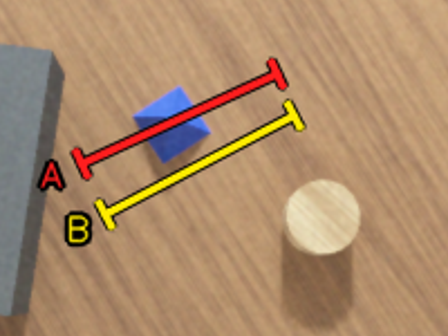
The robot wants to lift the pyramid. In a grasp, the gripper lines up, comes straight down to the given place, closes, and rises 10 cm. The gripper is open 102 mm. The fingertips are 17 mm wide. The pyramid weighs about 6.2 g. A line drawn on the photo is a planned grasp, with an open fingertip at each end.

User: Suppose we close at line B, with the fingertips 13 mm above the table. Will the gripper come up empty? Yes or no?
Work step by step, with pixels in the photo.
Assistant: Open fingertips: (105, 214) and (293, 115)
Way in: clear.
Between the pads: nothing. They close 9 mm to the side of it.
Answer: Yes
